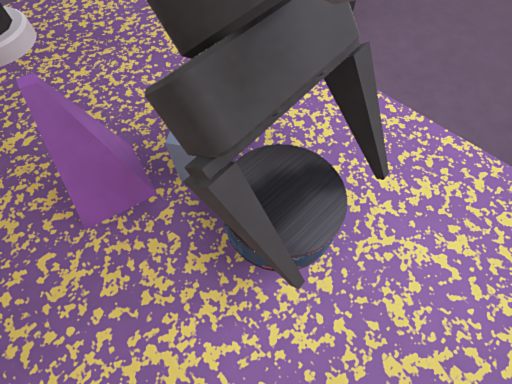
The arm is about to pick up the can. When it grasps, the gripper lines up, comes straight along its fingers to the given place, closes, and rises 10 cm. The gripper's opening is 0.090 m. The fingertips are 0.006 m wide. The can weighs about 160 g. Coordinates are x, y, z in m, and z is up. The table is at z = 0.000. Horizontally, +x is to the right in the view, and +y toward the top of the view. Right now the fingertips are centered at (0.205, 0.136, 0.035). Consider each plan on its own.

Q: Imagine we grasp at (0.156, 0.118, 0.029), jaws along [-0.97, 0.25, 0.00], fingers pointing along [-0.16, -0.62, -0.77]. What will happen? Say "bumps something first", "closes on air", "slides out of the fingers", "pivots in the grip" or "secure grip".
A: slides out of the fingers

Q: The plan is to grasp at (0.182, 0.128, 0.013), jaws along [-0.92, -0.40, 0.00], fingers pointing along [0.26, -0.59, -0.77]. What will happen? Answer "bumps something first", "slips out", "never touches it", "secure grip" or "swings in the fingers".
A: secure grip

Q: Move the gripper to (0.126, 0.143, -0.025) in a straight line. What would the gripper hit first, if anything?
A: The can

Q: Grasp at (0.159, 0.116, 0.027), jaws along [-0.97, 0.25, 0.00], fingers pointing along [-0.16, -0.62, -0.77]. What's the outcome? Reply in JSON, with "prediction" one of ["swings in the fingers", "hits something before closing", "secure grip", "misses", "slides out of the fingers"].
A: {"prediction": "slides out of the fingers"}

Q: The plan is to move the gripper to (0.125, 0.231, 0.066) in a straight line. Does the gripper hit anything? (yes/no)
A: no

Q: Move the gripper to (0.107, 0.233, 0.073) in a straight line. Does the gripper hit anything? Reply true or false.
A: false
